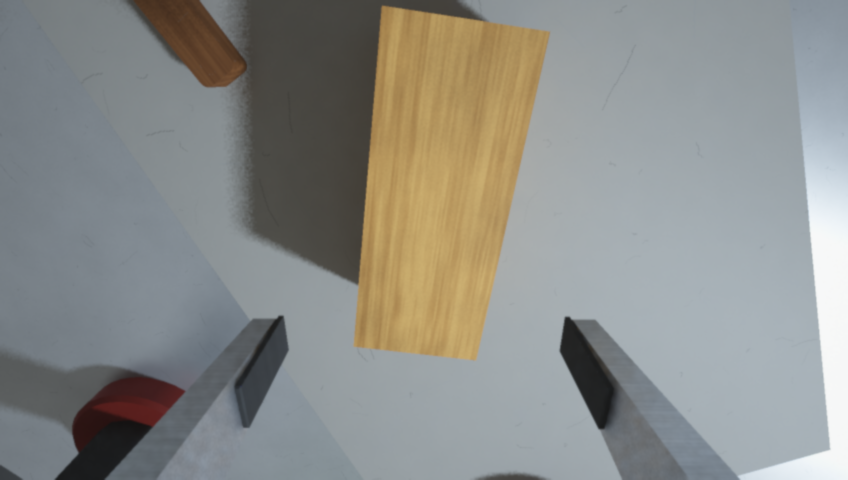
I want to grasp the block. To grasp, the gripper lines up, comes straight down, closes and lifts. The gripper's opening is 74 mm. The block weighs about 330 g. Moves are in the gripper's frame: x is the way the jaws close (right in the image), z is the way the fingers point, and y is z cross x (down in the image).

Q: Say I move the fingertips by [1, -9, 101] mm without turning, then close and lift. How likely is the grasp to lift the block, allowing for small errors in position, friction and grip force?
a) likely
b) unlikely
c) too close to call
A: c

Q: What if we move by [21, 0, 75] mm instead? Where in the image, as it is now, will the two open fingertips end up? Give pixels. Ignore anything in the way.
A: [387, 233] and [554, 234]

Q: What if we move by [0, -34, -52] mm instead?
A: [105, 353] and [743, 356]
